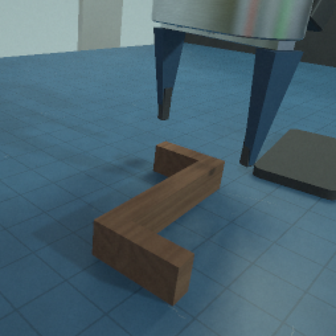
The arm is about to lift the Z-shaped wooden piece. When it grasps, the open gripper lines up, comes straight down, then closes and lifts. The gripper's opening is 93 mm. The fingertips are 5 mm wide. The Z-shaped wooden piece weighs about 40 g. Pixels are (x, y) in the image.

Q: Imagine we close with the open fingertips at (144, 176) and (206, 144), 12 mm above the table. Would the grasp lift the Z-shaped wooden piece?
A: Yes
